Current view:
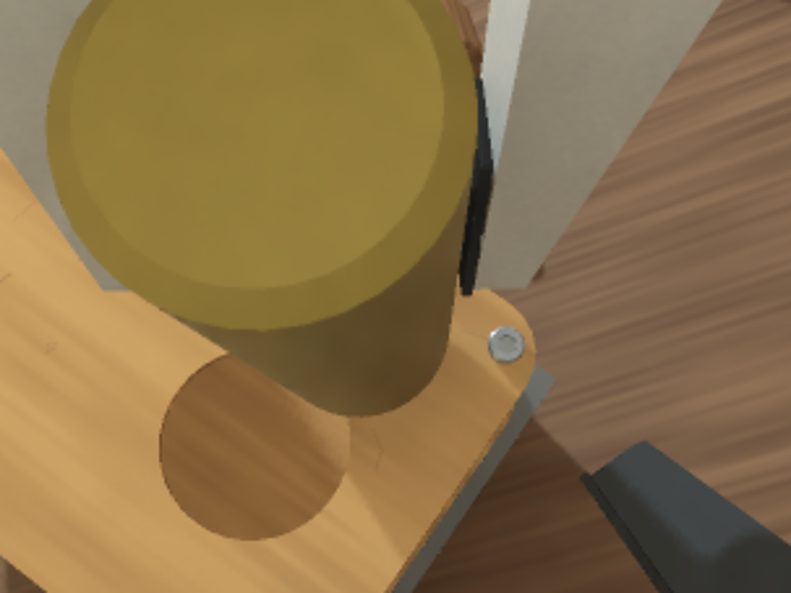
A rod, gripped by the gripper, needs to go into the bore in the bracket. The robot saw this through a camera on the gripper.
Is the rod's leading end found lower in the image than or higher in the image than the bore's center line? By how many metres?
higher, 0.0156 m
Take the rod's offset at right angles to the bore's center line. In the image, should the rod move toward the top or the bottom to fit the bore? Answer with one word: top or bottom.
bottom
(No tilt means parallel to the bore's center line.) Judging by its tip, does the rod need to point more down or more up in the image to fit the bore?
down
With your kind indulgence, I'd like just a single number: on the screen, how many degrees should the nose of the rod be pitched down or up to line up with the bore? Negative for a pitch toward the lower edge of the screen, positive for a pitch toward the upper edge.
-6.5°
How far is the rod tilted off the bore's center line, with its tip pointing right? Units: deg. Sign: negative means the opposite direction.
1.2
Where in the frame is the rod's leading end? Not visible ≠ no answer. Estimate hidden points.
(360, 327)
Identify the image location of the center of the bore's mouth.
(254, 442)
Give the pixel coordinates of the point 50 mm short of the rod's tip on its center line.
(331, 265)
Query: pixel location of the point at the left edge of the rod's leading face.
(285, 327)
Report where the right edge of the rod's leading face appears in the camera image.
(435, 327)
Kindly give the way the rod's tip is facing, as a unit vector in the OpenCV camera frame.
[0.00, 0.21, 0.98]
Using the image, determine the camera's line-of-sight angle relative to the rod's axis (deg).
7.8°
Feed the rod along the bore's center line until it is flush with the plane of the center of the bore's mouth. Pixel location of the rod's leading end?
(360, 331)
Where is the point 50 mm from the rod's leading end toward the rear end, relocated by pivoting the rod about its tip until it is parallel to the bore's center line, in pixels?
(342, 209)
